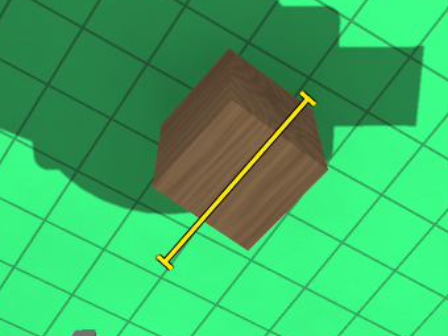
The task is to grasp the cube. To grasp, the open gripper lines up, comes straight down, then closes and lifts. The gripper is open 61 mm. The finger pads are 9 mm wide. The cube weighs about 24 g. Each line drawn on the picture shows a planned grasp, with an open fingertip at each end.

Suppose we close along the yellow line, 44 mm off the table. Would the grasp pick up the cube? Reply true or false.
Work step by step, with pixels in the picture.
Open fingertips: (164, 262) and (307, 98)
Way in: clear.
Between the pads: nothing. They close 10 mm short of it.
Answer: false
